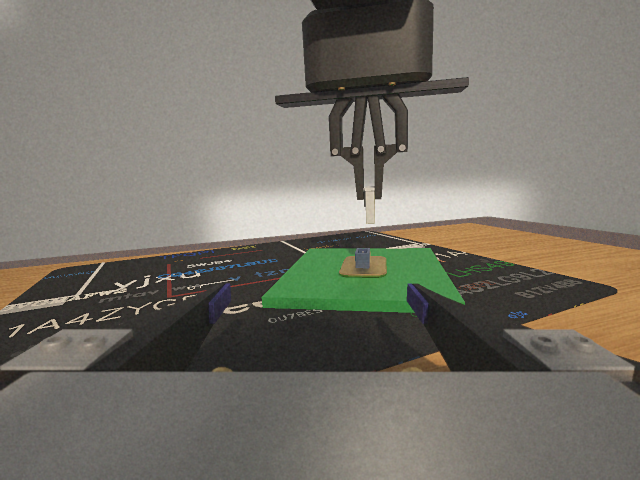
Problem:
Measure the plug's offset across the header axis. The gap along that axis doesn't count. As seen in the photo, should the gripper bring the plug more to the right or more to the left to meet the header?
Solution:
It should bring it more to the left.
